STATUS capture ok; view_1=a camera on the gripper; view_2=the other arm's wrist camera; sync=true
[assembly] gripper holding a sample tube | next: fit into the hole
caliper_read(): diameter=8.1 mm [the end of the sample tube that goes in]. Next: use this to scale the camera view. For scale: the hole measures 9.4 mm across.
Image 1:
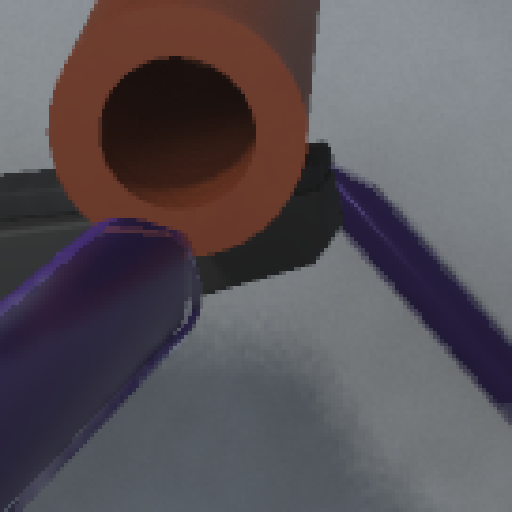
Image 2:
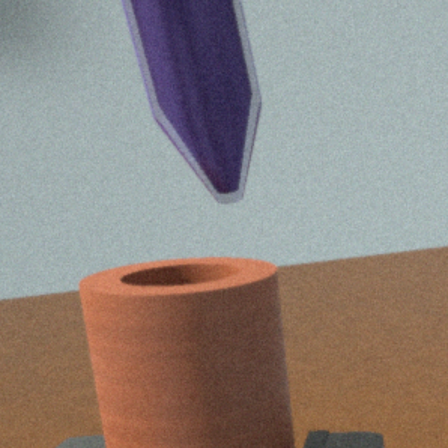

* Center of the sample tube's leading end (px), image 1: (176, 246)
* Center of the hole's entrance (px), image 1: (177, 134)
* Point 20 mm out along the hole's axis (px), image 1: (147, 239)
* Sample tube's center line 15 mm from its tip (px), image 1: (81, 335)
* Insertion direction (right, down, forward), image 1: [0.01, -0.39, 0.92]
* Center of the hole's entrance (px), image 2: (181, 274)
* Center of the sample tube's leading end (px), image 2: (230, 199)
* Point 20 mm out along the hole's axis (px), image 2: (146, 17)
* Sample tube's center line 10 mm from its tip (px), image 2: (199, 73)
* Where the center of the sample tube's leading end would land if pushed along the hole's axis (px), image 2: (238, 274)
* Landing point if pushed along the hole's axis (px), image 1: (184, 214)
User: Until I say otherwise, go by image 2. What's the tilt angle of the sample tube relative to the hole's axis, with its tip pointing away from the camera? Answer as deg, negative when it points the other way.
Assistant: 13
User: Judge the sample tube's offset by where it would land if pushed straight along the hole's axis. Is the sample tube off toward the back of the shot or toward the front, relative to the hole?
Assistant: Toward the front
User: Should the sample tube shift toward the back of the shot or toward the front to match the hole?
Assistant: Toward the back
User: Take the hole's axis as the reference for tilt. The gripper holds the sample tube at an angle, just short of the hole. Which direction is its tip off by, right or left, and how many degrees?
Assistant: Right, 7 degrees
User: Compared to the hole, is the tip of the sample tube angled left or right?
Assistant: Right.
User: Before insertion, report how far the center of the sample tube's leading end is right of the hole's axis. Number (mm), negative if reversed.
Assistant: 4.5
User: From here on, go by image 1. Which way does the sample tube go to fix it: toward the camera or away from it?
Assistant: Toward the camera, 4.8 mm.
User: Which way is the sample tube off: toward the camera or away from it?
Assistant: Away from the camera, 4.8 mm.
